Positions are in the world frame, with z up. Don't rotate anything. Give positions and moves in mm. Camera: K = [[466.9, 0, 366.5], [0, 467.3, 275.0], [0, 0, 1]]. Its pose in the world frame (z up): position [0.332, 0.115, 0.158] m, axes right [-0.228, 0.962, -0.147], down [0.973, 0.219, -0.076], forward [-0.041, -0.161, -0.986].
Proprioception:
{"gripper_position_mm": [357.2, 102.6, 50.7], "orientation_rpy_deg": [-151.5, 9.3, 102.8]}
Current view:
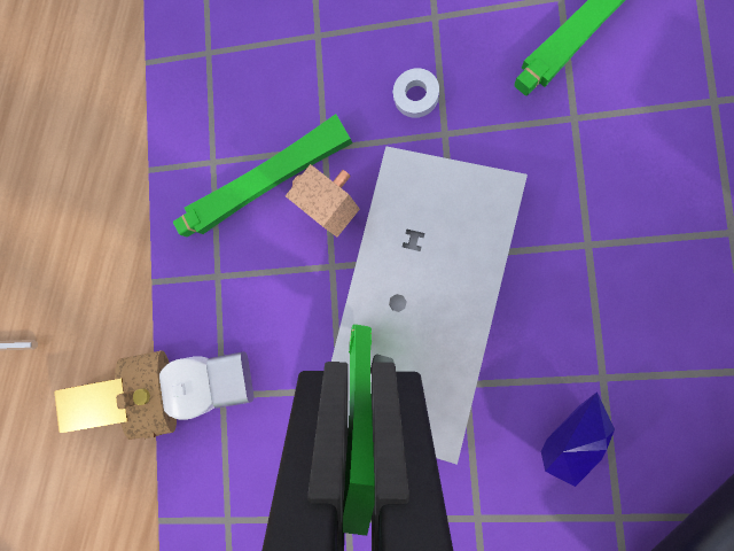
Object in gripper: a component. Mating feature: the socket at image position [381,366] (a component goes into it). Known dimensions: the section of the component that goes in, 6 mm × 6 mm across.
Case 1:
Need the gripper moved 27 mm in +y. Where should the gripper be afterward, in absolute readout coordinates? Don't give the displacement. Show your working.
Now at [357.2, 102.6, 50.7]
Move by [0.0, 27.0, 0.0]
x: 357.2 + 0.0 = 357.2
y: 102.6 + 27.0 = 129.6
z: 50.7 + 0.0 = 50.7
=> [357.2, 129.6, 50.7]
